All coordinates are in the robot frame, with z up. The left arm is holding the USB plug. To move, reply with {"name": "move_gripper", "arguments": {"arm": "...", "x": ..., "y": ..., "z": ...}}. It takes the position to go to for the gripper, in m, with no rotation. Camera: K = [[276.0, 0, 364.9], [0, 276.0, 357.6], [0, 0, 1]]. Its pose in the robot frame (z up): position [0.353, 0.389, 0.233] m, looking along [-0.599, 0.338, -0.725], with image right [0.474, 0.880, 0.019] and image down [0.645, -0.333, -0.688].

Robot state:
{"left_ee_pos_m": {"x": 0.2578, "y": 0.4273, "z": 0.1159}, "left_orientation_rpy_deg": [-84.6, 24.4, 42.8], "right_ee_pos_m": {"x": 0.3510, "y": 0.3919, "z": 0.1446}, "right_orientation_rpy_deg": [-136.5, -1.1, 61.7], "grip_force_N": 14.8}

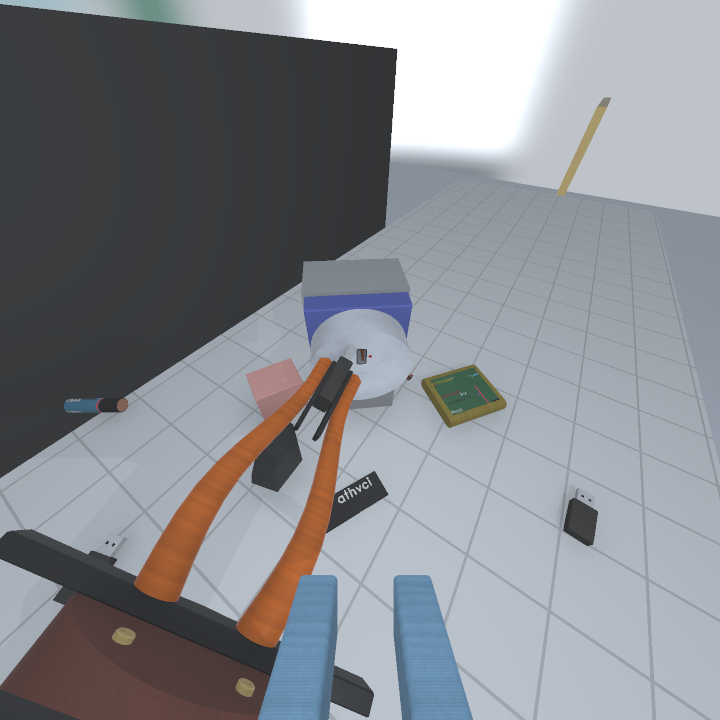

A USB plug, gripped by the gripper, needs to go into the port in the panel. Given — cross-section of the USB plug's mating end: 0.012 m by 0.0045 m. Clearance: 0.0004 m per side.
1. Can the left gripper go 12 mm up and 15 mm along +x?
{"name": "move_gripper", "arguments": {"arm": "left", "x": 0.2728, "y": 0.4273, "z": 0.1279}}
